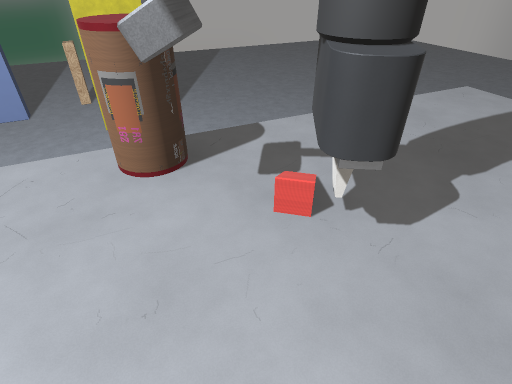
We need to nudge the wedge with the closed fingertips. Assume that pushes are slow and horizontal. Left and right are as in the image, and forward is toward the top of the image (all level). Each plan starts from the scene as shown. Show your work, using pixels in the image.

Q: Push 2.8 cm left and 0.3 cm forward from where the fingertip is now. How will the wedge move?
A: Center of mass: (296, 187)
Path: (336, 191) to (298, 189)
Looking along the push, its line passes 1.2 cm left of the center of mass.
Pushing on the left turns it clockwise.
Answer: It slides, and turns clockwise by about 15° (seen from above).

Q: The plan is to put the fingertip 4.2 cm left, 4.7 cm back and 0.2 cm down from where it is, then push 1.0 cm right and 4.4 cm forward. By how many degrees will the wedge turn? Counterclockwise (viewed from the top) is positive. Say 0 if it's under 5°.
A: Center of mass: (296, 187)
Path: (284, 236) to (293, 195)
The line of the push goes through the center of mass.
That leaves almost no lever to turn it.
Answer: 0

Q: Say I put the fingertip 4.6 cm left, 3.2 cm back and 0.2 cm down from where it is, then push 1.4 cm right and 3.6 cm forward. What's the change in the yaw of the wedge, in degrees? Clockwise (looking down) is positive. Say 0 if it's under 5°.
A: Center of mass: (296, 187)
Path: (276, 221) to (292, 190)
The line of the push goes through the center of mass.
That leaves almost no lever to turn it.
Answer: 0

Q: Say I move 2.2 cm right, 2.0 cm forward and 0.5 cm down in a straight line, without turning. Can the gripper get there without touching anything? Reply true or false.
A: Path of the gripper's tip: (336, 191) to (358, 182)
Height above the table: 1.8 cm to 1.2 cm
Nothing is in the way.
Answer: true
